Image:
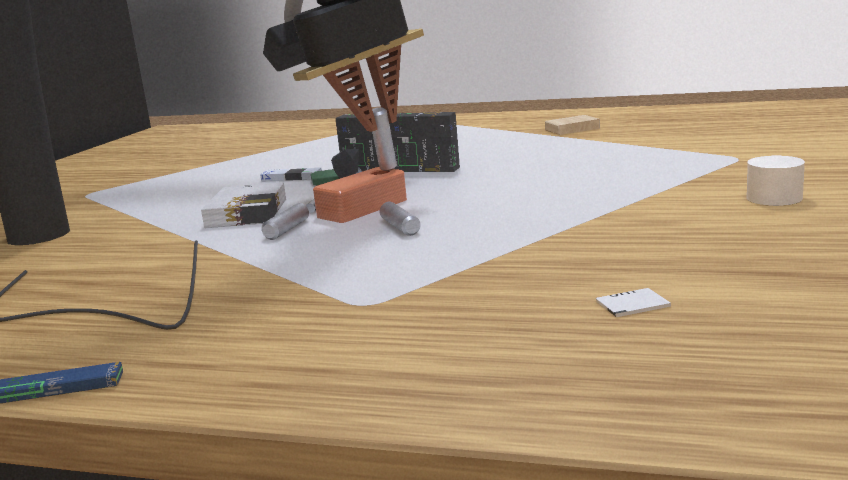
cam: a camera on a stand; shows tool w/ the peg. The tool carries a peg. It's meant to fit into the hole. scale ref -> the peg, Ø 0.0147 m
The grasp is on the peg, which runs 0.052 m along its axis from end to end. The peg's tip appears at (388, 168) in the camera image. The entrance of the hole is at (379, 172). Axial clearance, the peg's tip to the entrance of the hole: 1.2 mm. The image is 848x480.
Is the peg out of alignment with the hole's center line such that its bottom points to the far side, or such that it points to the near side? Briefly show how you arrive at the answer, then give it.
If it were straight, the peg would be seen about 77° from end-on
It's seen about 67° from end-on
Its top leans 77 - 67 = 10° to the near side, so its bottom points to the far side
=> far side
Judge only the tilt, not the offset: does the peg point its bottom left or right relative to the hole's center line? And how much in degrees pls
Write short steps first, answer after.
Bottom at (388, 168)
50 mm back along its center line: (377, 111)
If it were straight, that would be at (382, 108)
The difference has a component of 4.8 px left
At about 1.24 px/mm, that's 4.8 / 1.24 = 3.9 mm
Its top leans asin(3.9 / 50) = 4° that way, so its bottom points right
=> 4 deg right
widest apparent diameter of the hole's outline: 18 px
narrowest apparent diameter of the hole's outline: 4 px
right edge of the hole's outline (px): (388, 171)
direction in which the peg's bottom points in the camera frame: [0.15, 0.86, 0.48]
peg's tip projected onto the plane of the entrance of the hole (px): (388, 169)
